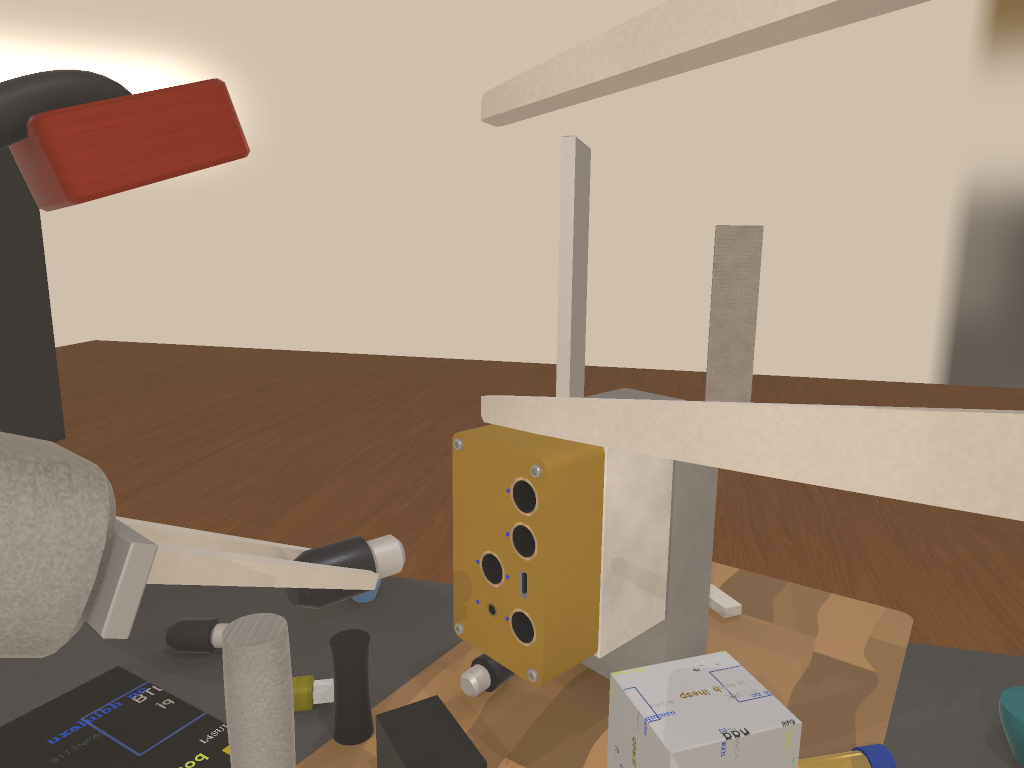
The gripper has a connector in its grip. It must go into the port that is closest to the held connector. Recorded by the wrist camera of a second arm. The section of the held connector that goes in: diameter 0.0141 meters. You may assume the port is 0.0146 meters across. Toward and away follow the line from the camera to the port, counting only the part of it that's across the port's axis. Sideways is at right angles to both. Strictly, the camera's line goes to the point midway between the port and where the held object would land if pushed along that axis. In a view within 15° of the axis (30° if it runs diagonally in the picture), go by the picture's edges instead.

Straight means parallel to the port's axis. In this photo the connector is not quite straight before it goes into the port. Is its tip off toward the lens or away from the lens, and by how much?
Toward the lens, 6°

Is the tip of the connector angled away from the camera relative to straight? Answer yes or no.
no

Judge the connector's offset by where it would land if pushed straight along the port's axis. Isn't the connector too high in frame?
No

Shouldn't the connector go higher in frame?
Yes

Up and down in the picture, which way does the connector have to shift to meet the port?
Up

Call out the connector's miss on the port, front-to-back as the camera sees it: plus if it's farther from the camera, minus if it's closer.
-5.2 mm

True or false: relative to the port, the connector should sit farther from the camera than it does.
True
